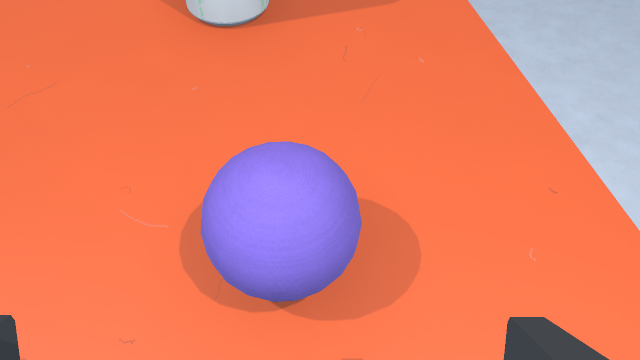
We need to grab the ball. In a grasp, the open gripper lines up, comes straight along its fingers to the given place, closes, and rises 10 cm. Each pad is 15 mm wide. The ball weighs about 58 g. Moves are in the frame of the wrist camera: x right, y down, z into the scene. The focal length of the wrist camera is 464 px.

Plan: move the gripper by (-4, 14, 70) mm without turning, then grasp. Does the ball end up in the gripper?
No

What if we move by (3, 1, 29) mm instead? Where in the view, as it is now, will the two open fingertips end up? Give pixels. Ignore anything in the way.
(96, 312) and (472, 313)

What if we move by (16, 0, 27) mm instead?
(144, 311) and (524, 312)

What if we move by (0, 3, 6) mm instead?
(36, 350) and (493, 351)
